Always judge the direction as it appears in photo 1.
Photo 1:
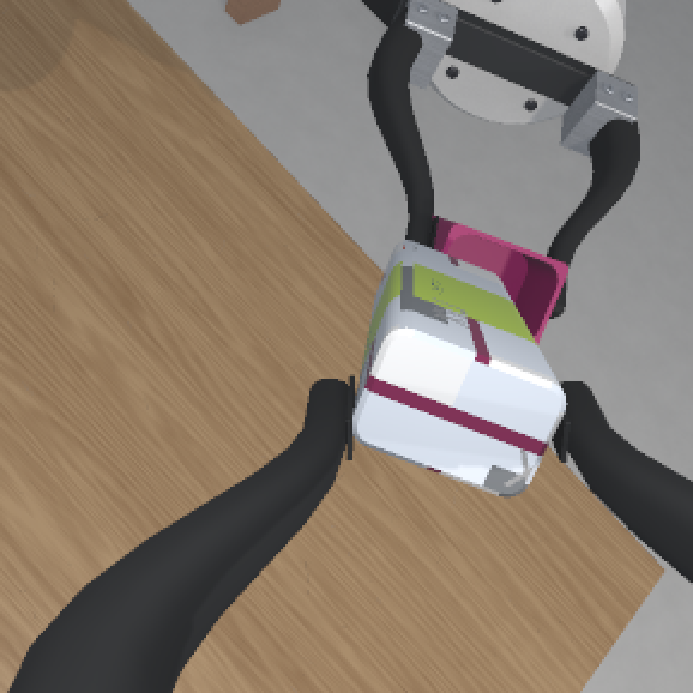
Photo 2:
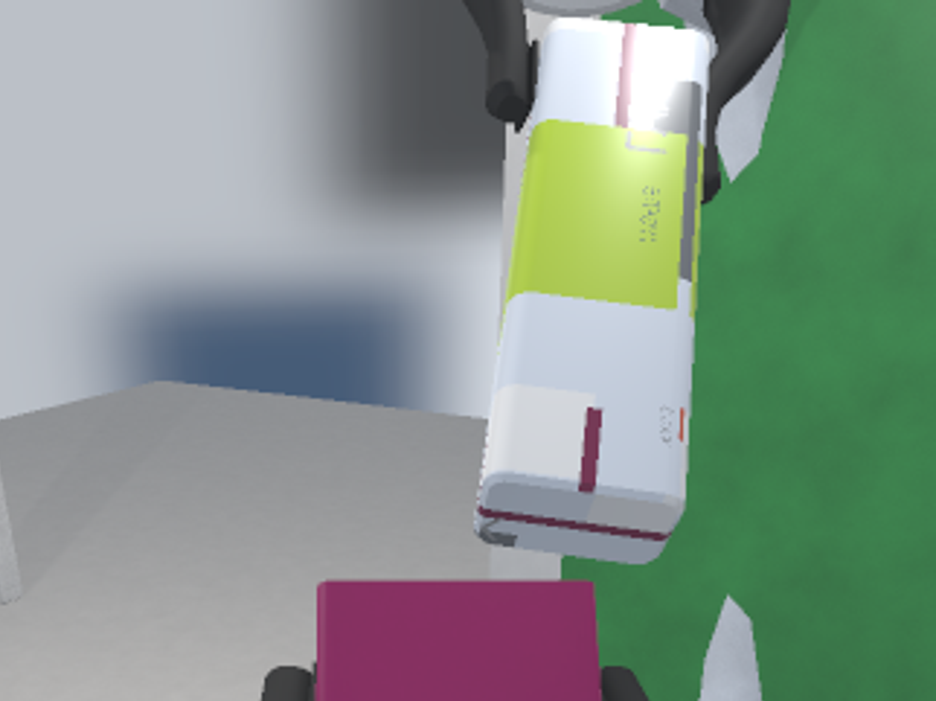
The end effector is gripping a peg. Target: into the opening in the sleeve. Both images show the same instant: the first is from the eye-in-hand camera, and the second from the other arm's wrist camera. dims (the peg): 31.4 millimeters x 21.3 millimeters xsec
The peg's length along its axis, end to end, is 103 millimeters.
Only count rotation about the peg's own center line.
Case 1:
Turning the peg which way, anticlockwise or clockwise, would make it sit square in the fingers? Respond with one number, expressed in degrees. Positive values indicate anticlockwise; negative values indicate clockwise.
21
